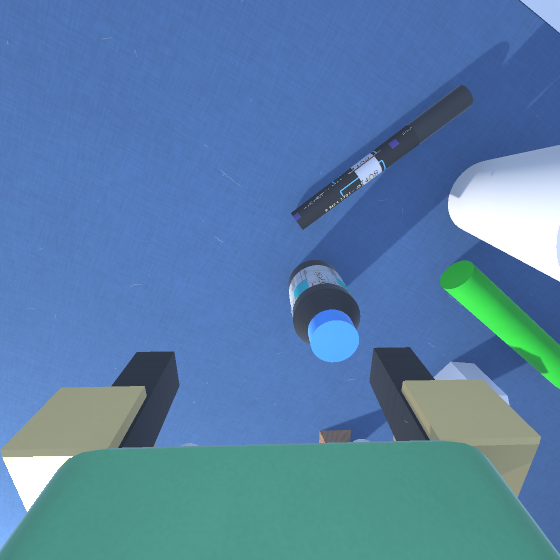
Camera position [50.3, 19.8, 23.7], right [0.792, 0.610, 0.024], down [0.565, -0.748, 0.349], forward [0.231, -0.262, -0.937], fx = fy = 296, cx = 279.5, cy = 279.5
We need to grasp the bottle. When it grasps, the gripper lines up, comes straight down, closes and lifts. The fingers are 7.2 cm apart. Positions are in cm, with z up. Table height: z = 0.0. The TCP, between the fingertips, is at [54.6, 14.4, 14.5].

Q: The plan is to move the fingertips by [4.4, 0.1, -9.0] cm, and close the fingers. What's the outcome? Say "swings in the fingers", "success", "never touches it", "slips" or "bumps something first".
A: success

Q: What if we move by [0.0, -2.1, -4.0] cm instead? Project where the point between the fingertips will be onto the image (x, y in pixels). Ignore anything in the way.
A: [249, 345]

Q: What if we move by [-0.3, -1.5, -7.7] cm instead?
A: [256, 303]

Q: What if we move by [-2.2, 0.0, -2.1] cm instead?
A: [233, 310]

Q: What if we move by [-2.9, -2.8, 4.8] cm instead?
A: [97, 520]

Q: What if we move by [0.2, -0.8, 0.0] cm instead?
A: [267, 382]

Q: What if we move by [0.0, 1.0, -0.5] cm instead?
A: [290, 341]

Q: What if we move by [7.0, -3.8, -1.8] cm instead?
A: [336, 461]
